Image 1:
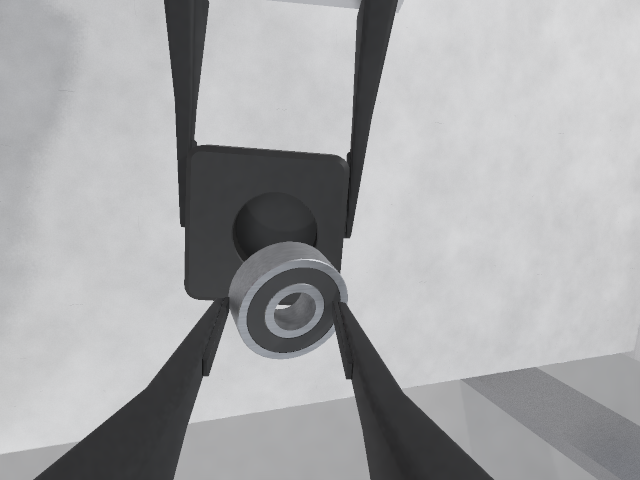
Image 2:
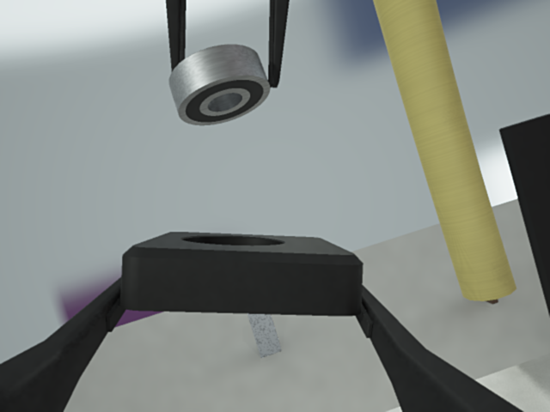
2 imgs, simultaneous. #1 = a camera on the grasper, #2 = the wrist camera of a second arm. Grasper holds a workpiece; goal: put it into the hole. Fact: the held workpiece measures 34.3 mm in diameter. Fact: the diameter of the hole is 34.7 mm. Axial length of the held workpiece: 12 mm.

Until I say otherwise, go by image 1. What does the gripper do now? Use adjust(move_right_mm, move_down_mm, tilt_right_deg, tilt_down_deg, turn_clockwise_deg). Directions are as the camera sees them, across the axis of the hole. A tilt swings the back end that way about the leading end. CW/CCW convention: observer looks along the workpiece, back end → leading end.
adjust(-4.9, -7.7, -20, -13, 0)
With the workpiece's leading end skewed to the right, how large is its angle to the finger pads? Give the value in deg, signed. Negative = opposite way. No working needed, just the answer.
-19
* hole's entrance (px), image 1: [275, 235]
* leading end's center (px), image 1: [282, 291]
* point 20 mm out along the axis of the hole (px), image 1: [272, 246]
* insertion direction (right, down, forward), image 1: [-0.04, -0.22, 0.98]
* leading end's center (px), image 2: [225, 102]
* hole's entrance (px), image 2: [233, 239]
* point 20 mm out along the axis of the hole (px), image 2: [236, 181]
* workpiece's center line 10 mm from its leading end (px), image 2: [216, 78]
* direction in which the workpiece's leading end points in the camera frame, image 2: [0.33, 0.93, -0.16]
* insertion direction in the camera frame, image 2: [-0.05, 1.00, 0.00]
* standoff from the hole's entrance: 48.6 mm
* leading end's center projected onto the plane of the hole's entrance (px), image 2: [219, 237]
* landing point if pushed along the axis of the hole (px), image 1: [287, 253]
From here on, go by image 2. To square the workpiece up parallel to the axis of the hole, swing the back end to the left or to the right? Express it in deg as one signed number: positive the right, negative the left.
+20
